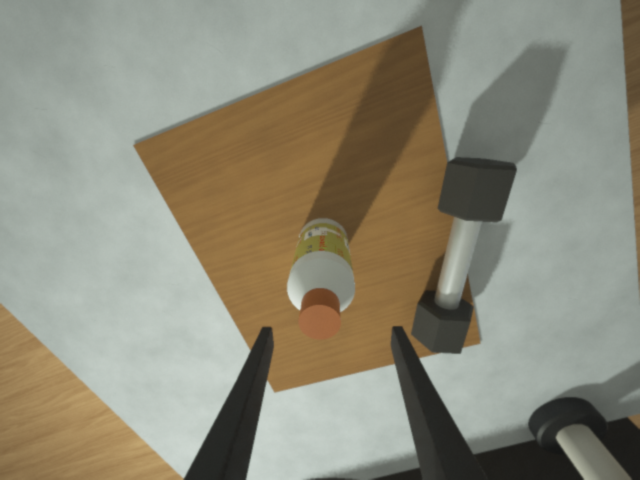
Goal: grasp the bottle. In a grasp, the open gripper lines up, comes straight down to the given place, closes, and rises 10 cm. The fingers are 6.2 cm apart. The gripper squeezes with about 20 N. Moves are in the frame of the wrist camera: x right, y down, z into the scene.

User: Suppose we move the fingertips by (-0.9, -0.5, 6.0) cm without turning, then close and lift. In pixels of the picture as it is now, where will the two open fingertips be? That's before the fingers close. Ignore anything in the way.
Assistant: (273, 302) and (358, 301)

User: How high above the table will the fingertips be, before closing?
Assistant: 11.2 cm

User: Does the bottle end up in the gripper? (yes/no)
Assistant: yes
